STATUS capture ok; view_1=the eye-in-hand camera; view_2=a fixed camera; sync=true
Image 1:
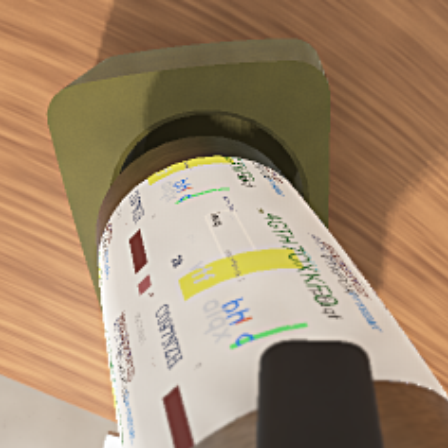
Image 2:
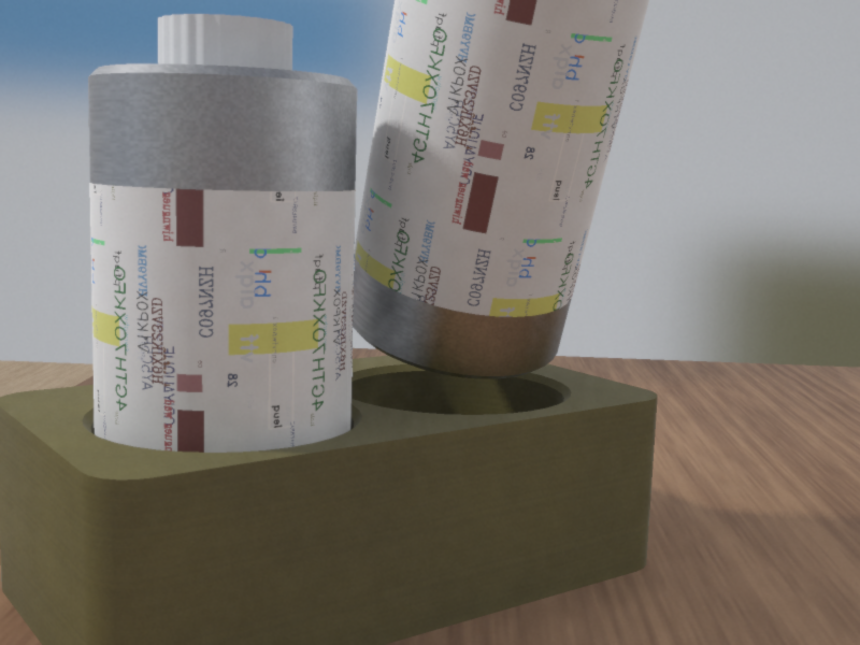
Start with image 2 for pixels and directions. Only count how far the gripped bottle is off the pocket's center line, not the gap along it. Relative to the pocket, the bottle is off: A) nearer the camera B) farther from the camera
B
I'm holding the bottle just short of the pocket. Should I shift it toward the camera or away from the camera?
I should shift it toward the camera.
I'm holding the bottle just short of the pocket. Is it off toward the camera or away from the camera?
It's off away from the camera.
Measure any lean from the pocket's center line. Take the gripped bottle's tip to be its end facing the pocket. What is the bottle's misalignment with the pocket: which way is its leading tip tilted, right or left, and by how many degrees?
Left, 9 degrees
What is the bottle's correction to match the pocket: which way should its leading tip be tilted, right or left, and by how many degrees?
Right, 9 degrees
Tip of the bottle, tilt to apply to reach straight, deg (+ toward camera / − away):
15°
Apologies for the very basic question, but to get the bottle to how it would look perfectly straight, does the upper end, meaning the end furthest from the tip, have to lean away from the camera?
Yes
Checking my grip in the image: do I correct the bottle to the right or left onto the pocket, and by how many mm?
Right, 1.1 mm
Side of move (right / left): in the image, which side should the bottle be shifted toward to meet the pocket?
Right
